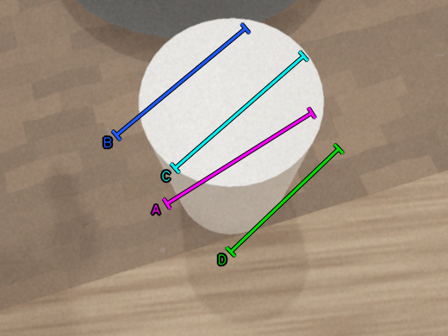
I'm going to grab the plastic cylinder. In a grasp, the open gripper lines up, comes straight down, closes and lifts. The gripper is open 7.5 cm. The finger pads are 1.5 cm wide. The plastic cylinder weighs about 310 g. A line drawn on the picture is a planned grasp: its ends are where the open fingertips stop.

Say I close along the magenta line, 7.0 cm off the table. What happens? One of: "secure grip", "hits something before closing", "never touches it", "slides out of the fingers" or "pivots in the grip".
secure grip
